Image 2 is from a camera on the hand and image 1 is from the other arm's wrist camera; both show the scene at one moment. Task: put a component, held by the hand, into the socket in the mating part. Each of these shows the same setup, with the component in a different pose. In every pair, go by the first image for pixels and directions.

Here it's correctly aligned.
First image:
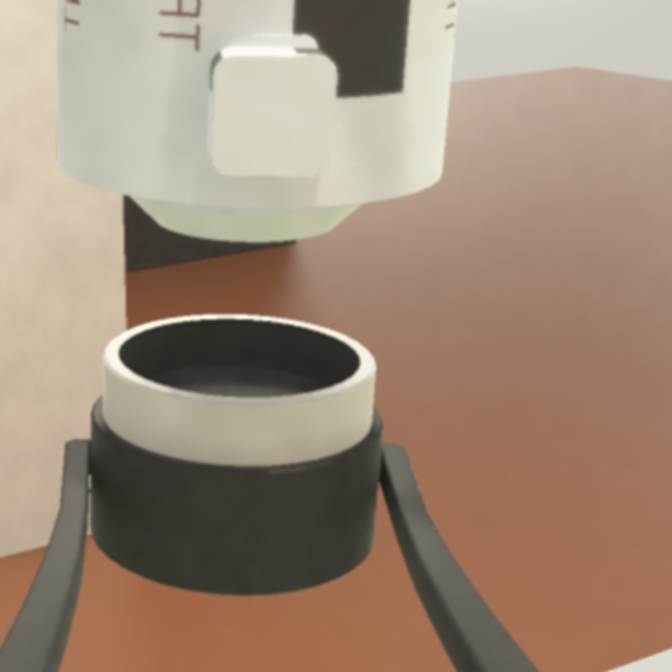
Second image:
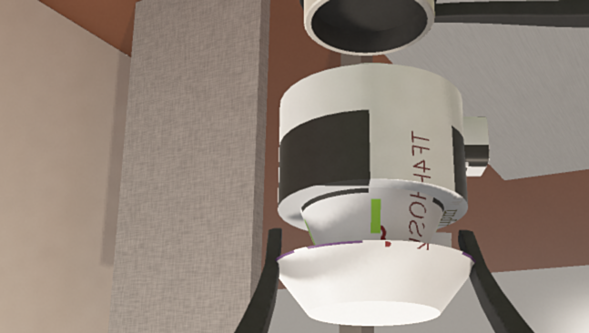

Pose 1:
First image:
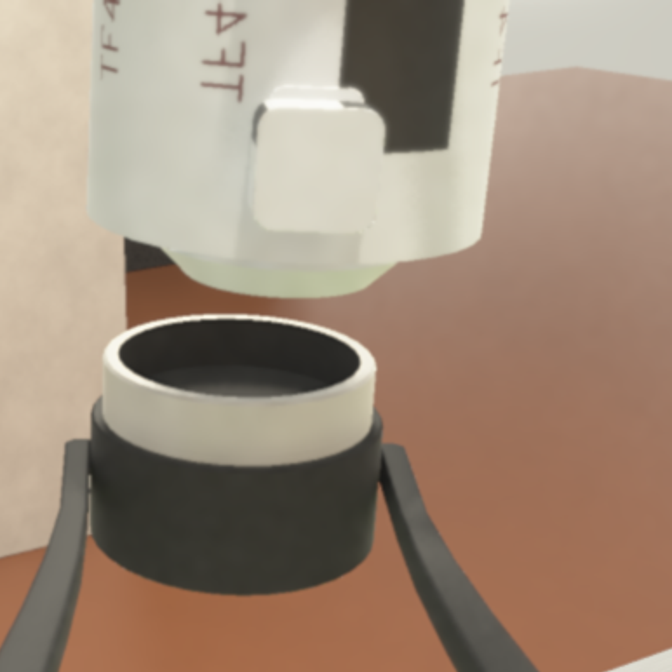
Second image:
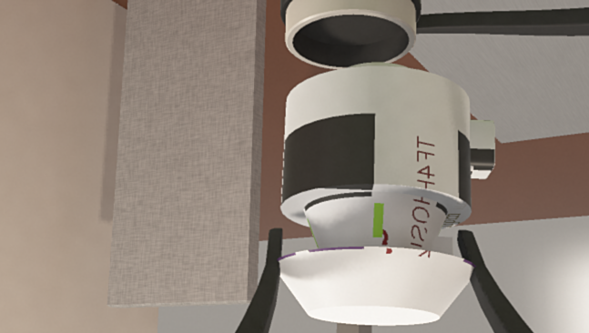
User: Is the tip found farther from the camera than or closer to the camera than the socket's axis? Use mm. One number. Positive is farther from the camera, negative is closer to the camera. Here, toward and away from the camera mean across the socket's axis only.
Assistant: -6.1

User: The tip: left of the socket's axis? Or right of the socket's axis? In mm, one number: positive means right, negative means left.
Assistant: 4.1

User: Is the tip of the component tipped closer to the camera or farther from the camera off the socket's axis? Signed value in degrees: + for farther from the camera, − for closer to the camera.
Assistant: -2
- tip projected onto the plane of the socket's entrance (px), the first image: (271, 373)
